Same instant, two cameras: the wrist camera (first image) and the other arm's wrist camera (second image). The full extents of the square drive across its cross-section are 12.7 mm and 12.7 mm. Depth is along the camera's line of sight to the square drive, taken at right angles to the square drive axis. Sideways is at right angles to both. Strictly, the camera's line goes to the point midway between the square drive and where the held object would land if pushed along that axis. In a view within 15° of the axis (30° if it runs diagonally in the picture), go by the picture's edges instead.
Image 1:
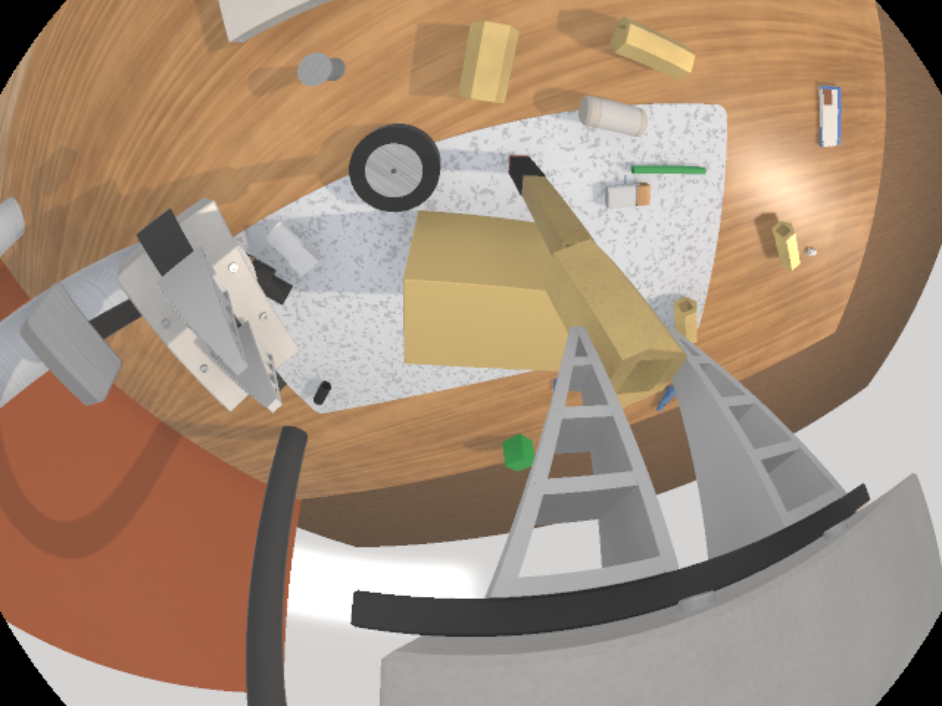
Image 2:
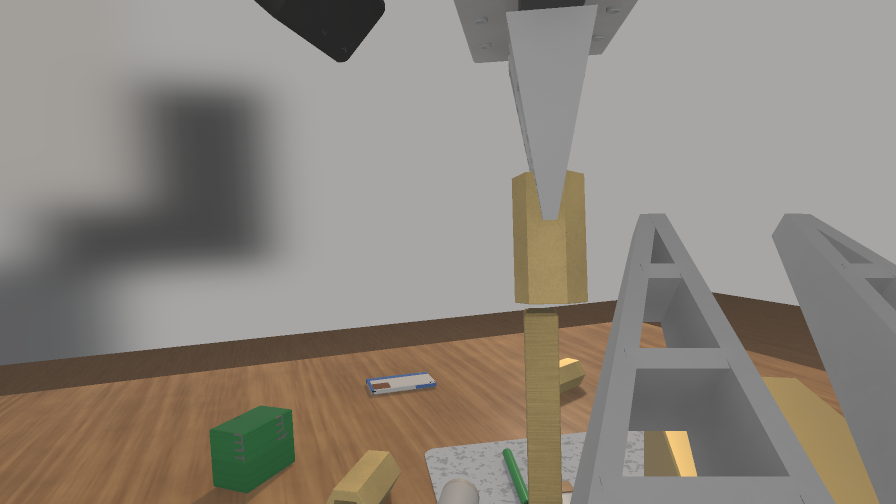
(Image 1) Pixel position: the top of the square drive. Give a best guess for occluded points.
x=577, y=257

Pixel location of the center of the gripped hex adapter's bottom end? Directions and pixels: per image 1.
x=578, y=272

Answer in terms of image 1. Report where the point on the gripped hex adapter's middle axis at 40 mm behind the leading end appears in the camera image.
x=632, y=354

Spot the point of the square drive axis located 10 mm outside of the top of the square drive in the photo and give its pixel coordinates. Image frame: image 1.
x=586, y=273

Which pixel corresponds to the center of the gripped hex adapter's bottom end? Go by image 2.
x=550, y=302

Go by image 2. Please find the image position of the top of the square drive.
x=540, y=310

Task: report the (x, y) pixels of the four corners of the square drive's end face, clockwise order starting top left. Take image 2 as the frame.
x=525, y=308, x=553, y=307, x=555, y=312, x=526, y=313

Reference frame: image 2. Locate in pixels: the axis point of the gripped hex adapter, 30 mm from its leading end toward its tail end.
x=548, y=223

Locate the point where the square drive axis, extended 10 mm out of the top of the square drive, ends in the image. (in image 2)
x=539, y=284

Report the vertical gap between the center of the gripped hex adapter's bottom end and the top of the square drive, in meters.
0.003 m

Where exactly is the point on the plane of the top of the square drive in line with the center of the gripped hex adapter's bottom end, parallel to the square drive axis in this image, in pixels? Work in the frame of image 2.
x=551, y=310

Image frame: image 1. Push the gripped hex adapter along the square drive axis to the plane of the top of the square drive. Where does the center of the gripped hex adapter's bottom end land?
x=575, y=267

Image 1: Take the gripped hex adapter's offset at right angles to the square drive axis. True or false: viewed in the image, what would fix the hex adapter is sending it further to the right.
True

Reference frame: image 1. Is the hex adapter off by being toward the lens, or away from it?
Away from the lens, 3 mm.

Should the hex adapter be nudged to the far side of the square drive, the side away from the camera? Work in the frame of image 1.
No

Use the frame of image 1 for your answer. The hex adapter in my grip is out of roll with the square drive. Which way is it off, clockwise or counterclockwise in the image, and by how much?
Clockwise, by 8.0°.

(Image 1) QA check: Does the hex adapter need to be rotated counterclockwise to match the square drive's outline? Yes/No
Yes

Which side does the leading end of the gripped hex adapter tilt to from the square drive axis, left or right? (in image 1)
Left

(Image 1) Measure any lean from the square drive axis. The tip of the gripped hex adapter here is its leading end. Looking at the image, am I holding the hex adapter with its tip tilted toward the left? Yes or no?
Yes

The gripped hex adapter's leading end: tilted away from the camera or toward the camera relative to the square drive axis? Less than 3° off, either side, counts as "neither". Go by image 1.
Toward

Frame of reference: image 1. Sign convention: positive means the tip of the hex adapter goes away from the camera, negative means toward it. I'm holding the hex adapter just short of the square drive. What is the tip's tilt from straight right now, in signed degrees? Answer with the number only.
-3.9
